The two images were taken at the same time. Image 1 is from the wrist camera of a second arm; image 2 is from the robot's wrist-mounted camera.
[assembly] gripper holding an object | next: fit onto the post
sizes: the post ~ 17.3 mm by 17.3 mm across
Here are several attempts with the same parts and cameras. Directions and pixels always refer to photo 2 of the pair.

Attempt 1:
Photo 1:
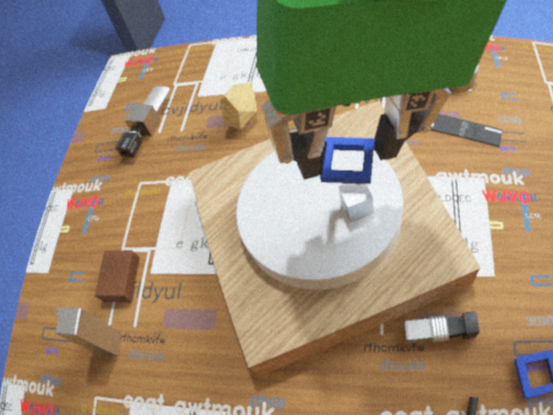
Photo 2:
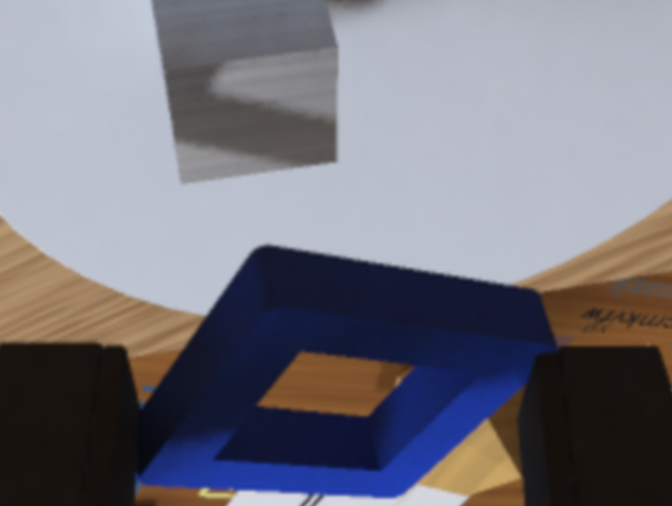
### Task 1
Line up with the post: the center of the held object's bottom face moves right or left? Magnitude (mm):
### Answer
Left, 2.1 mm
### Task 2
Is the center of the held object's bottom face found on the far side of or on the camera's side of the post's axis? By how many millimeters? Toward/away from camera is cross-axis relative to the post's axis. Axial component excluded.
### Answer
Far side, 2.6 mm
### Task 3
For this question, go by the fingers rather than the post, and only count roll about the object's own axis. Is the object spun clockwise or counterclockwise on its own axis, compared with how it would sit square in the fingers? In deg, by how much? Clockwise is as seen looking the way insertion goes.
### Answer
Clockwise, 28°
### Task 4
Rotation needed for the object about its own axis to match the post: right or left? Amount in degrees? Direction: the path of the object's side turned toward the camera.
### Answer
Left, 28°
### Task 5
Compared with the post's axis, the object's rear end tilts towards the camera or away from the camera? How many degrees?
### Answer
0°
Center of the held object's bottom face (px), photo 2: (331, 358)
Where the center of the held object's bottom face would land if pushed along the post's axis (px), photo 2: (279, 131)
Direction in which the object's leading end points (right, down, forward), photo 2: [-0.20, -0.83, 0.52]

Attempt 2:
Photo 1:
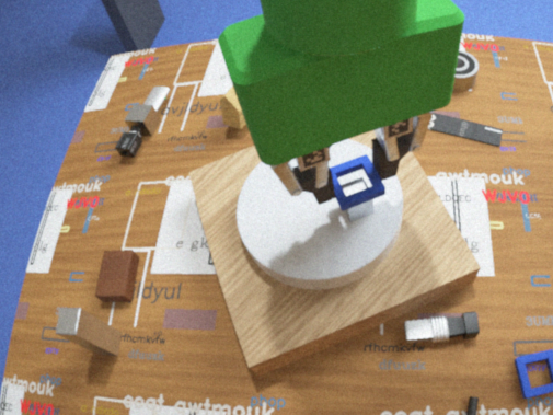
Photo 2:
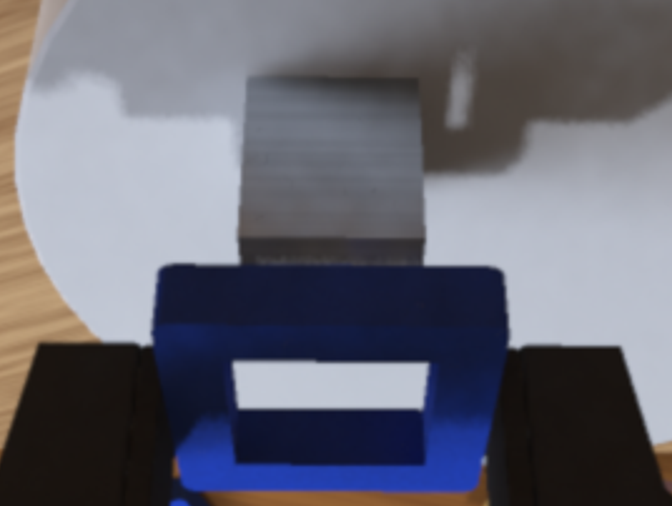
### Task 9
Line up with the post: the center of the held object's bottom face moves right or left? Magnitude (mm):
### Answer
0.0 mm
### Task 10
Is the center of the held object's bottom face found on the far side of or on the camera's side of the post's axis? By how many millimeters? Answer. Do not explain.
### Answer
0.0 mm
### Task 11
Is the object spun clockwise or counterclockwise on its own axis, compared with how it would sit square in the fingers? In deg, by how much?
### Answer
0°
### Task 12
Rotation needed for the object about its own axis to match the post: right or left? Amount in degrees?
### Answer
0°
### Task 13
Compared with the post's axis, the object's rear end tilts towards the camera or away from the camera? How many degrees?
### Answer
0°
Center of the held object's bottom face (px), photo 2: (330, 358)
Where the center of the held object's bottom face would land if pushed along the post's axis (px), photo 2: (331, 292)
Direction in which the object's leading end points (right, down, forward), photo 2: [-0.01, -0.83, 0.55]

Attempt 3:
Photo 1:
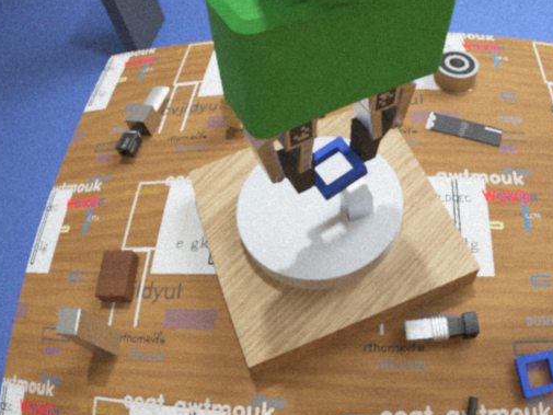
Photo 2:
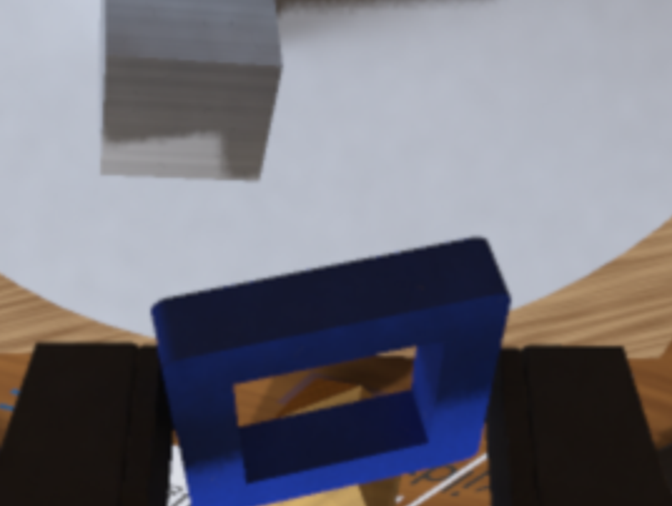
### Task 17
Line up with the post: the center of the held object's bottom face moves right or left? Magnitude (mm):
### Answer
Left, 10.9 mm
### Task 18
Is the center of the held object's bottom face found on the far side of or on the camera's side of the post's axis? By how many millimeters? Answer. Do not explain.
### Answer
Far side, 3.2 mm
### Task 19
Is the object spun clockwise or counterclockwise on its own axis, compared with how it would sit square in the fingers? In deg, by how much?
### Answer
0°
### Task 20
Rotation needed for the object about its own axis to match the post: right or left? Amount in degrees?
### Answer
Right, 10°
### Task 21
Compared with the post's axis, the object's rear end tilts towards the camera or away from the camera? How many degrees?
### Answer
0°
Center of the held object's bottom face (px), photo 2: (322, 358)
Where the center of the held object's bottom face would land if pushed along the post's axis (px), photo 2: (294, 135)
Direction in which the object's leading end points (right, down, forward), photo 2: [-0.26, -0.81, 0.52]

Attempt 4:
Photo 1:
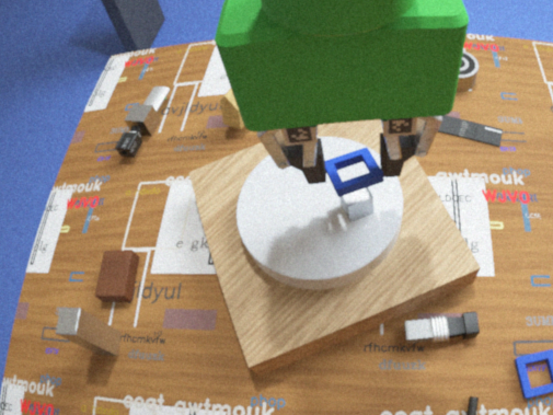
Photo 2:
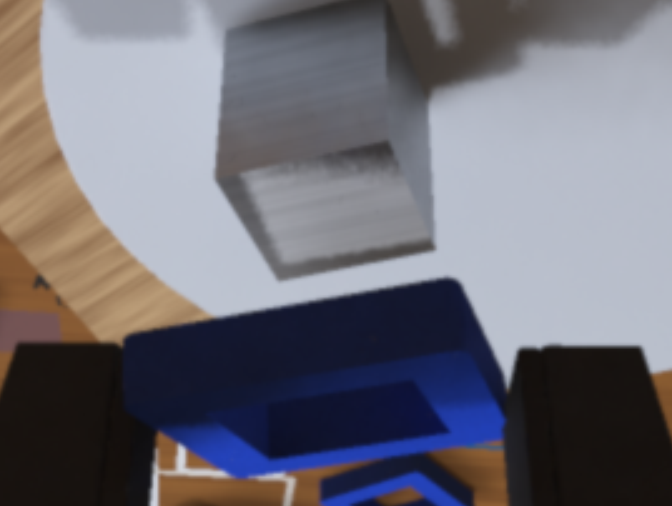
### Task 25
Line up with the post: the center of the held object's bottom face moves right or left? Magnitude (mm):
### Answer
Left, 0.1 mm
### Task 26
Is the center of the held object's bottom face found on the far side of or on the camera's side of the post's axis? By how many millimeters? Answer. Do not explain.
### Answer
Far side, 1.9 mm
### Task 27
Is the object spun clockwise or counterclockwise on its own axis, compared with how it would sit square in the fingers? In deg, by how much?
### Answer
Counterclockwise, 15°
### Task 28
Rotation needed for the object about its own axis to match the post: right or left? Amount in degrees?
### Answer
Left, 3°
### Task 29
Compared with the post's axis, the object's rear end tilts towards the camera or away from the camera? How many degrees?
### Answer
Away, 14°
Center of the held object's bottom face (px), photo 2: (329, 357)
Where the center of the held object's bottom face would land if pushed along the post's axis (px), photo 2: (330, 228)
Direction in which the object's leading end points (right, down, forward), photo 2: [-0.09, -0.94, 0.34]

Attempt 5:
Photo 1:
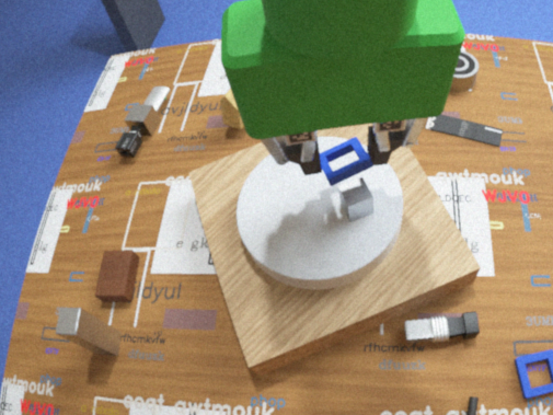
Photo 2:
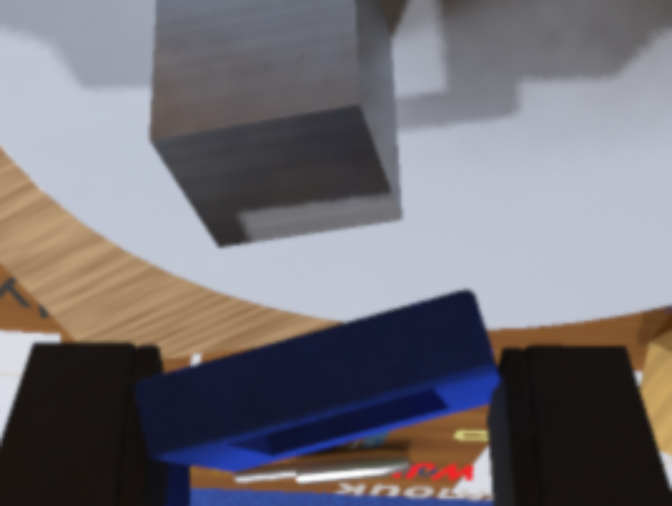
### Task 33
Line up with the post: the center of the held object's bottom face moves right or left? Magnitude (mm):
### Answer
Left, 3.8 mm
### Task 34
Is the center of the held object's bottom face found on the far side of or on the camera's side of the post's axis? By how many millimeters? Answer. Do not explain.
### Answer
Far side, 15.8 mm
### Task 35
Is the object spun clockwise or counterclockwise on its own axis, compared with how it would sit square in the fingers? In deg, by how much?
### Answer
Counterclockwise, 10°
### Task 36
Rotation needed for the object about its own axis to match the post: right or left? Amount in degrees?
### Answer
Left, 2°
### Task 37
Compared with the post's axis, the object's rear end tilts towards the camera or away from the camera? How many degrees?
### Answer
Away, 16°
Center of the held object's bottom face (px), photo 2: (329, 358)
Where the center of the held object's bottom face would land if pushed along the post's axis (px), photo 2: (326, 275)
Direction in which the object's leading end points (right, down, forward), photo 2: [-0.24, -0.95, 0.18]
